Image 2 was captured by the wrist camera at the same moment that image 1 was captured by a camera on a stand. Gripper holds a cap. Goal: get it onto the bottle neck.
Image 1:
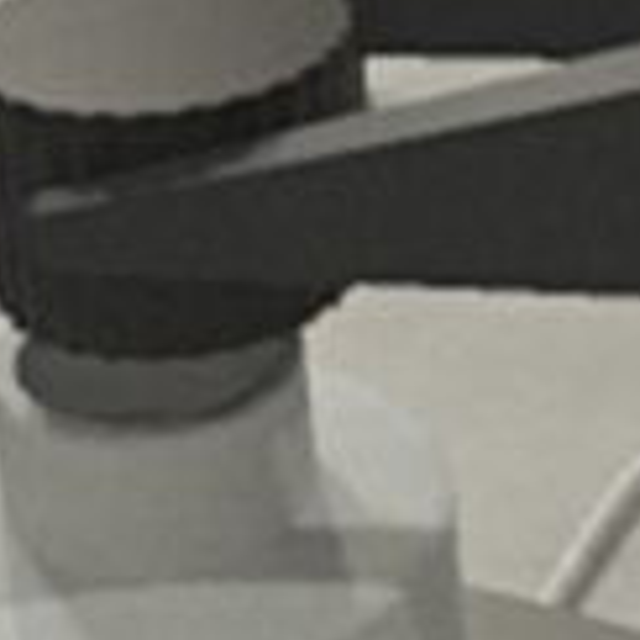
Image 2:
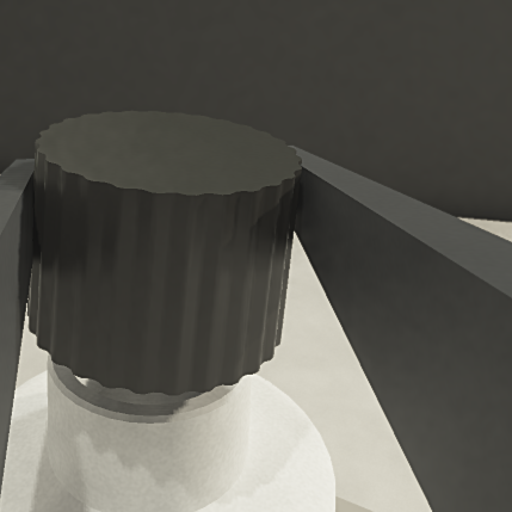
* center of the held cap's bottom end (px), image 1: [180, 269]
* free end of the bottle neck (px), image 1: [144, 351]
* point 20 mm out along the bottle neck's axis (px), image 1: [128, 202]
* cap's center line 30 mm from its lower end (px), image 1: [157, 33]
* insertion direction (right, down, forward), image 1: [0.04, 0.90, 0.43]
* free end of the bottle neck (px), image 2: [150, 348]
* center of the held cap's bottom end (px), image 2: [155, 312]
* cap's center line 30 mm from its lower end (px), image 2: [169, 148]
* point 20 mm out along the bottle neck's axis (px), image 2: [153, 247]
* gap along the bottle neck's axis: 10 mm
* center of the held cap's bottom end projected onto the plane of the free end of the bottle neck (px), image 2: [154, 365]
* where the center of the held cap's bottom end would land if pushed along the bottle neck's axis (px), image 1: [188, 345]

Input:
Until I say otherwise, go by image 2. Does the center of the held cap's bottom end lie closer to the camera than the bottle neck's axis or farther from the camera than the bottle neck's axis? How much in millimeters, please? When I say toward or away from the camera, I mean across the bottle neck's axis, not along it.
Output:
closer, 5 mm

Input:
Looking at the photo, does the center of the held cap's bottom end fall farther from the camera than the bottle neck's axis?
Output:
no

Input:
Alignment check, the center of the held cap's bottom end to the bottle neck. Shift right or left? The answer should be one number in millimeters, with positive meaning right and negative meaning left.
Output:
-1

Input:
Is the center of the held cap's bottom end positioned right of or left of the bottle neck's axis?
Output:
right

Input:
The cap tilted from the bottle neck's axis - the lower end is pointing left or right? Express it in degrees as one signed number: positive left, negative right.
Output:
3

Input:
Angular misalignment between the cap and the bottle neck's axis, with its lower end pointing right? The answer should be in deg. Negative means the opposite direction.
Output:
-3

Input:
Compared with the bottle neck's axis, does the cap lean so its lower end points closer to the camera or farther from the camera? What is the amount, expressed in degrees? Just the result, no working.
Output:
0°
